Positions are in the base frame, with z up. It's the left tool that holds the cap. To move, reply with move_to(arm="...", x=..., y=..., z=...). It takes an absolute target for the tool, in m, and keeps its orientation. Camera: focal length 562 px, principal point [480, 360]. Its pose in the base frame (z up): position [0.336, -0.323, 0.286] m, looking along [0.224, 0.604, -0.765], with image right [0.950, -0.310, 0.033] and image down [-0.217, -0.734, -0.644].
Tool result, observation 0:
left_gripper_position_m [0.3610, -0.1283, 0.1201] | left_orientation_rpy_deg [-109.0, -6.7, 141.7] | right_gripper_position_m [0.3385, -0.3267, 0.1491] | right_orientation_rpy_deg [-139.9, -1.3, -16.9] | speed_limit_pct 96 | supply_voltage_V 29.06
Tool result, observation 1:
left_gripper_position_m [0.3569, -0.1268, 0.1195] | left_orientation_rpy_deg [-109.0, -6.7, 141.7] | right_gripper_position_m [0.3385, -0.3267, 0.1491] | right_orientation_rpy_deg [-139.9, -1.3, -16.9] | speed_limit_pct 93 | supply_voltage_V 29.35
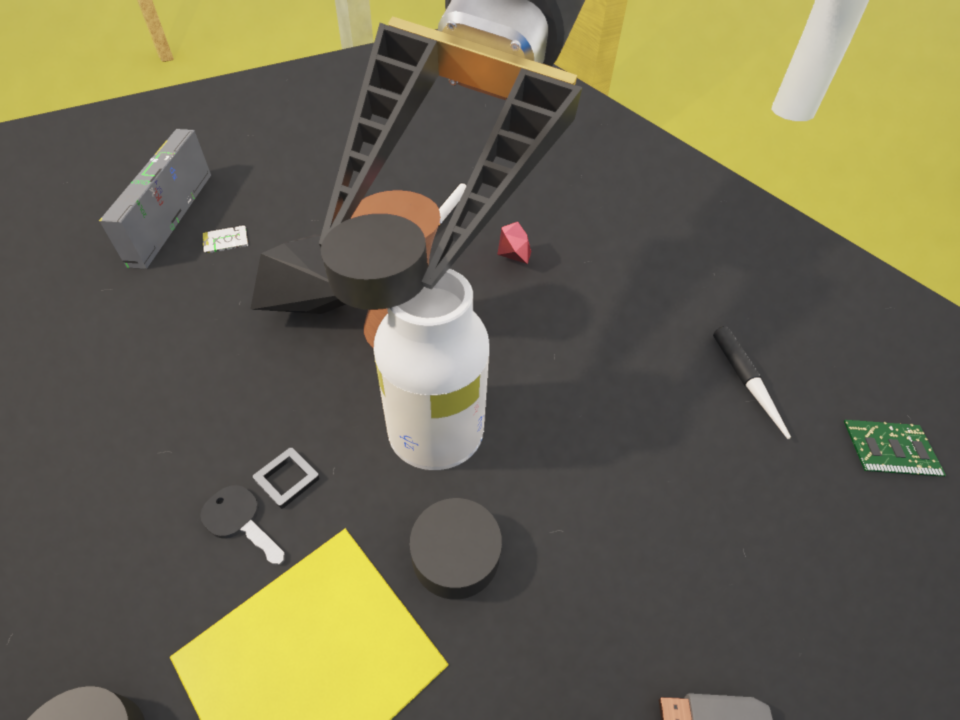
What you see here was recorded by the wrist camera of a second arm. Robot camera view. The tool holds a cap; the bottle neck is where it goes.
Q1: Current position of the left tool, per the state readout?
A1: [0.3569, -0.1268, 0.1195]
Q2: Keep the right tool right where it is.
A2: move_to(arm="right", x=0.3385, y=-0.3267, z=0.1491)
